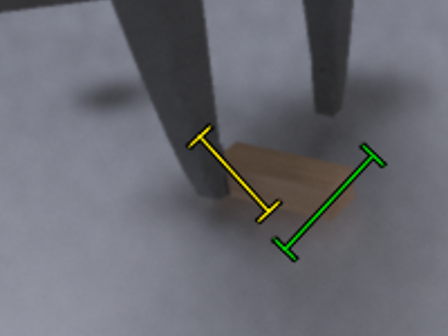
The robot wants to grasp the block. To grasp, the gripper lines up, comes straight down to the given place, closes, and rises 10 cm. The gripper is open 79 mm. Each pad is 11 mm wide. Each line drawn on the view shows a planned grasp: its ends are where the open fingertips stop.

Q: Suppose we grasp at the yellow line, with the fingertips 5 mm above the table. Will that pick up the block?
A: No
